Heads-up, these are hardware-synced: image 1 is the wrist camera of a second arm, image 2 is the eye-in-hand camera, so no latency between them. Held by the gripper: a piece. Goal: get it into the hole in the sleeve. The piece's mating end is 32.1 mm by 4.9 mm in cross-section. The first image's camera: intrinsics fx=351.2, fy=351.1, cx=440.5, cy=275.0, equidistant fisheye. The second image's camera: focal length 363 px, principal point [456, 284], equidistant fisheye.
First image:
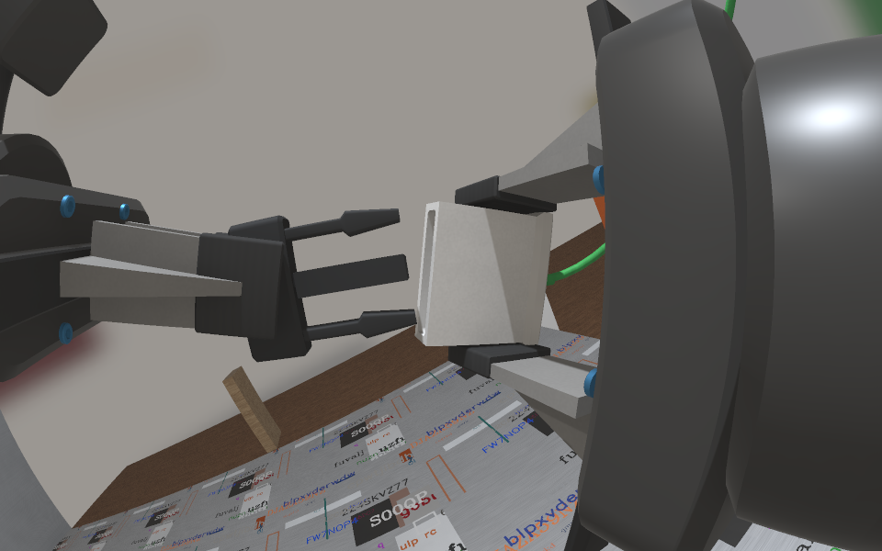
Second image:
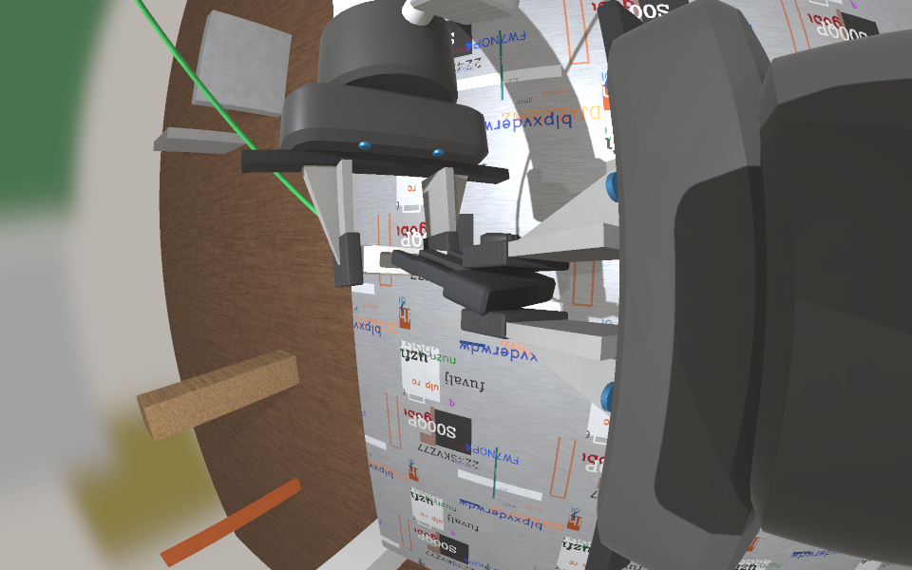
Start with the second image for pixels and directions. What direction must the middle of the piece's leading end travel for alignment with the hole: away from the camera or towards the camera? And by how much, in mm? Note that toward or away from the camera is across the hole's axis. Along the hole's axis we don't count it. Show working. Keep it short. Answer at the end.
The second image: leading end at [424, 255], hole at [420, 261]
The first image: leading end at [407, 266], hole at [426, 273]
Let g be the gap along the axis, d the offset away from the second image's camera, and s the offset downward in the second image
s ≈ -2.2 mm
In the second image it looks 1.3 mm out along the axis: 0.45 g + 0.89 d + 0.02 s = 1.3
In the first image it looks 4.8 mm out along the axis: 0.94 g + 0.01 d + 0.34 s = 4.8
Solving: g = 5.9 mm, d = -1.5 mm
Answer: Away, 1.5 mm
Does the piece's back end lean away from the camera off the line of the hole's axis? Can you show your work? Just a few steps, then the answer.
Leading end at [424, 255]
30 mm back along its center line: [486, 280]
If it were straight, that would be at [472, 255]
The difference has a component of 18.5 px away from the camera
At about 2.7 px/mm, that's 18.5 / 2.7 = 6.9 mm
Its back end leans asin(6.9 / 30) = 13° that way, so its leading end points towards the camera
Answer: Yes
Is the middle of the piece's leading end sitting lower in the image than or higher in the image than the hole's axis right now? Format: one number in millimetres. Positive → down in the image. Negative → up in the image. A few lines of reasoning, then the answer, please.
Leading end at [424, 255], hole at [420, 261]
Gap along the axis ≈ 5.9 mm
Pushed straight in, it lands at [417, 255]
Its miss has a component of 5.8 px up in the image
Scale that way ≈ 2.66 px/mm
Offset = 5.8 / 2.66 = 2.2 mm
Answer: -2.2
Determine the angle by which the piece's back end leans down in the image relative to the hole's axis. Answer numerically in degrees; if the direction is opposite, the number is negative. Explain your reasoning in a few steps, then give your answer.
Leading end at [424, 255]
30 mm back along its center line: [486, 280]
If it were straight, that would be at [472, 255]
The difference has a component of 25.7 px down in the image
At about 3.35 px/mm, that's 25.7 / 3.35 = 7.7 mm
Its back end leans asin(7.7 / 30) = 15° that way, so its leading end points up in the image
Answer: 15
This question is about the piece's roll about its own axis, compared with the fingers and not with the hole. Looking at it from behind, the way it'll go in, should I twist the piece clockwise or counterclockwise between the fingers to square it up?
clockwise
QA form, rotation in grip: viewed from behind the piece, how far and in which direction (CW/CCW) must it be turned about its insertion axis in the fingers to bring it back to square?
6° CW
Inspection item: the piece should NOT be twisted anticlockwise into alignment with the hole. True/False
True
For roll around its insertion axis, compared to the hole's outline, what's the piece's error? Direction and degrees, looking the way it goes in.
Counterclockwise 3°
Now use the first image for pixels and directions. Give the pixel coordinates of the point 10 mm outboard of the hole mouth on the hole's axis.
[388, 271]
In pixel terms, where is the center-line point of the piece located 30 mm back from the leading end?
[292, 285]
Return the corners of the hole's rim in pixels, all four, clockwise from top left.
[428, 210], [435, 209], [424, 337], [417, 331]
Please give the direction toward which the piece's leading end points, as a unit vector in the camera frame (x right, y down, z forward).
[0.98, -0.16, 0.11]
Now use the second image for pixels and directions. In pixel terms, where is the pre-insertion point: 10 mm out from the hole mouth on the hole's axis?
[433, 262]
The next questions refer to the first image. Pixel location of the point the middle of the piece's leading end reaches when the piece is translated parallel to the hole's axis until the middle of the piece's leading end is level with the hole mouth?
[429, 267]
